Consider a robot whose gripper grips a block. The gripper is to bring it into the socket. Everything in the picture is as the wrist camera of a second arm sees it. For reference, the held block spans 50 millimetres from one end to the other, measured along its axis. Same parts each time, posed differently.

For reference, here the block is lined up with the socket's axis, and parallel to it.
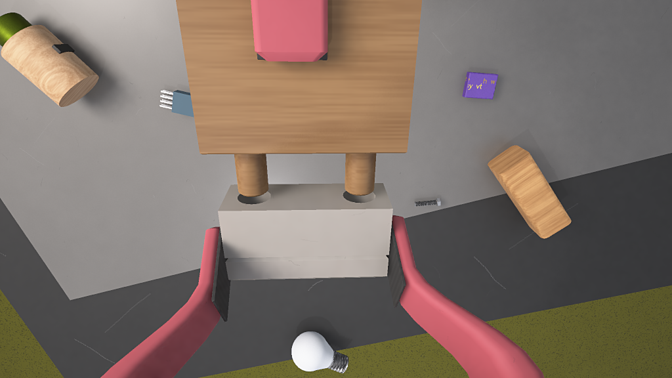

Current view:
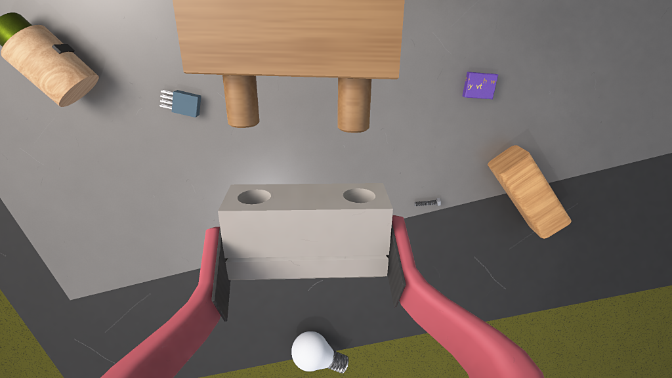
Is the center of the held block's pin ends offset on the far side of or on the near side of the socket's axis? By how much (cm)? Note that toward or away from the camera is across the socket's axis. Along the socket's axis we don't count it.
0.24 cm to the far side
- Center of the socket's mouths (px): (307, 195)
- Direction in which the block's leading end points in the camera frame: [-0.01, 0.91, 0.41]

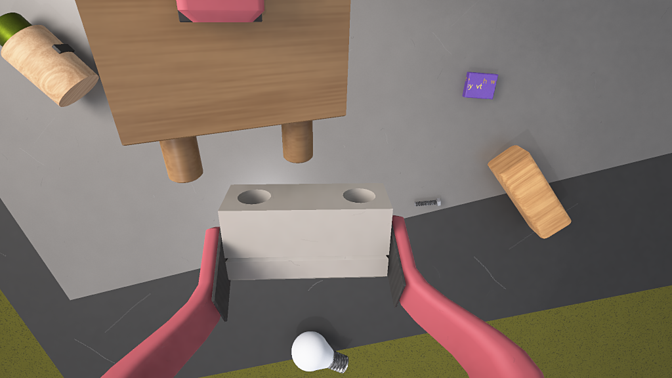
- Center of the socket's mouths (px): (307, 195)
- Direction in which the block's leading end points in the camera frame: [-0.02, 0.83, 0.55]
